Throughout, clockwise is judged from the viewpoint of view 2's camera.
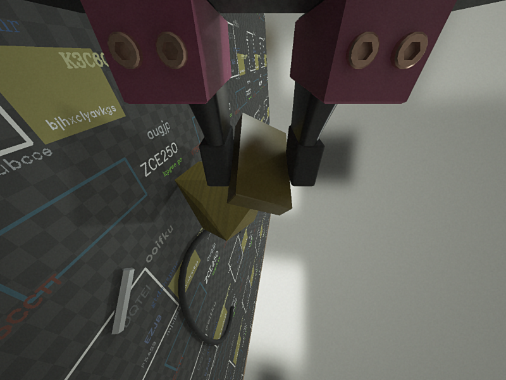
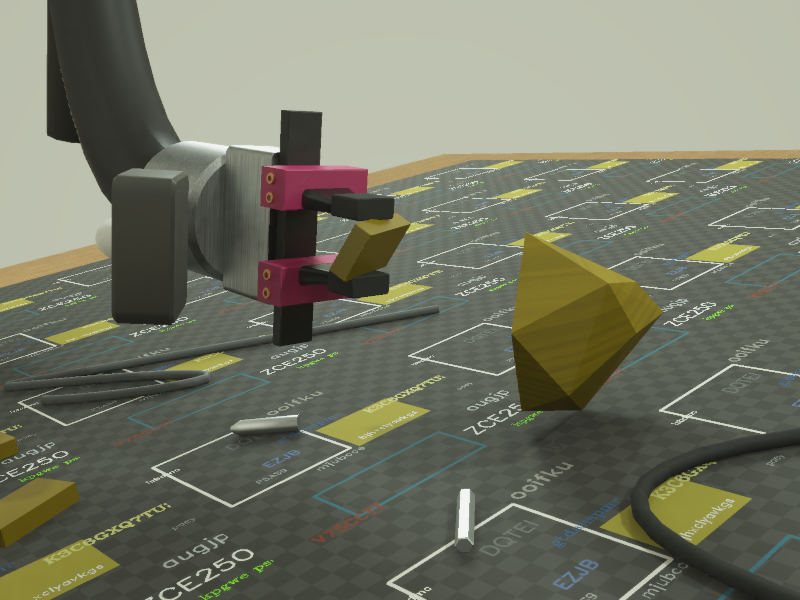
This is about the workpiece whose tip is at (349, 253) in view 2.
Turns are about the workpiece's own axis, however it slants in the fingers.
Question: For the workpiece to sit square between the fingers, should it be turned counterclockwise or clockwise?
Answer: counterclockwise
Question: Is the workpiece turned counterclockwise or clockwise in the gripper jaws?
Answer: clockwise
